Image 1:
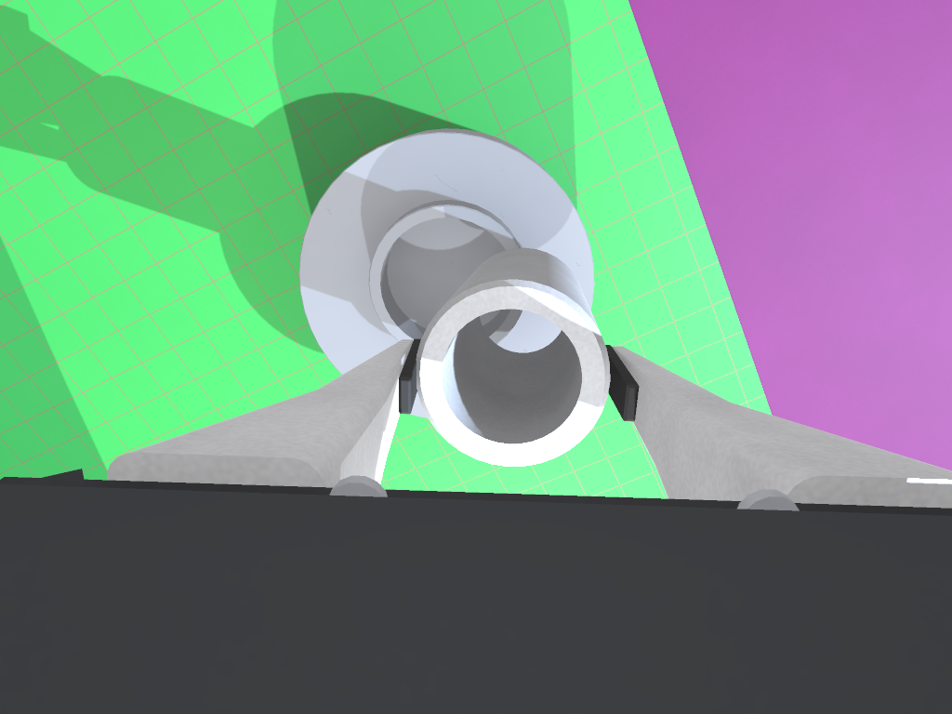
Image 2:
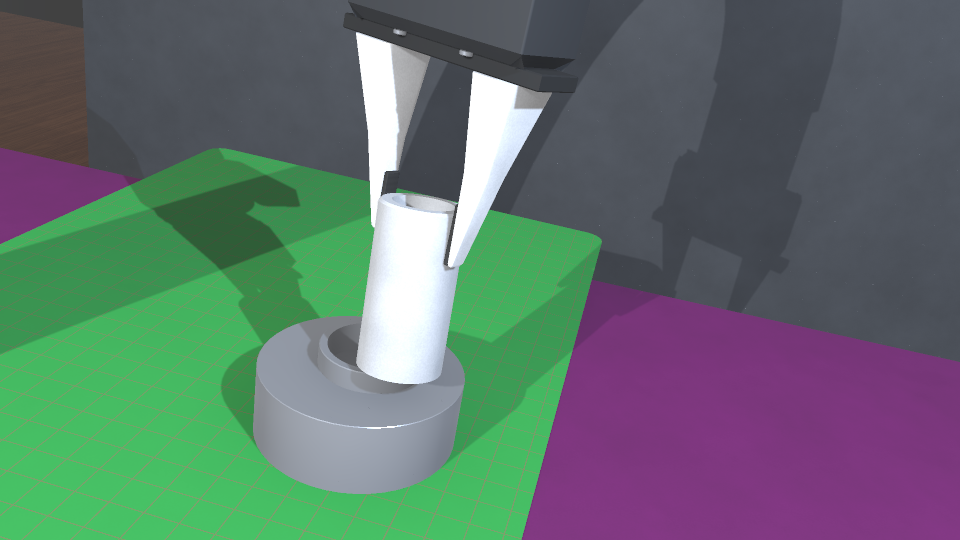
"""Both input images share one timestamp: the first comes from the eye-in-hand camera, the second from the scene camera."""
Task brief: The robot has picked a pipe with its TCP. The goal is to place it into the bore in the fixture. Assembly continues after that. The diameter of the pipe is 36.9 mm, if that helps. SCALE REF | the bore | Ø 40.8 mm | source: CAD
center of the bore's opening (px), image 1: [448, 286]
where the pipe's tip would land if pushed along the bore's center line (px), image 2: [398, 371]
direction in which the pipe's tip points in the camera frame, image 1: [0.10, -0.26, 0.96]
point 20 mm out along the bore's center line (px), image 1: [443, 305]
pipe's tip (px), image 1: [522, 310]
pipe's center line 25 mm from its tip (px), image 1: [519, 327]
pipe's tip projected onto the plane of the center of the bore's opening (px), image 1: [522, 307]
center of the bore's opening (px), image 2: [373, 345]

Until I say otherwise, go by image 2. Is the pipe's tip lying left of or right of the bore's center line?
right

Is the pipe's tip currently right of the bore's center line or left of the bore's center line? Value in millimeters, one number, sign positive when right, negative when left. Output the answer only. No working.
12.5

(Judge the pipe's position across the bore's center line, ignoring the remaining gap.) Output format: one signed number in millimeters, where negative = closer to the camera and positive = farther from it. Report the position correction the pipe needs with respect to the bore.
19.8

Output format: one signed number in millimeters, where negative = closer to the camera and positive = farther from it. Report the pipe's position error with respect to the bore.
-19.8

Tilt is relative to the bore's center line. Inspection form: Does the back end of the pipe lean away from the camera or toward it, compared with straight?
The back end leans 9° away from the camera.

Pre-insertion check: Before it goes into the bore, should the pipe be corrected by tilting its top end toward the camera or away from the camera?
Its top end should be tilted 9° toward the camera.
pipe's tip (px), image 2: [399, 365]

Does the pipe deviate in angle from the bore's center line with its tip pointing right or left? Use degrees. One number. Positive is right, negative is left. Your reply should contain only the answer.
-1

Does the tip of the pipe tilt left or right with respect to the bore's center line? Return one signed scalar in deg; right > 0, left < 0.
-1
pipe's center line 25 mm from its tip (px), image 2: [407, 311]
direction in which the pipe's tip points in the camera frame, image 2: [-0.17, 0.95, 0.26]
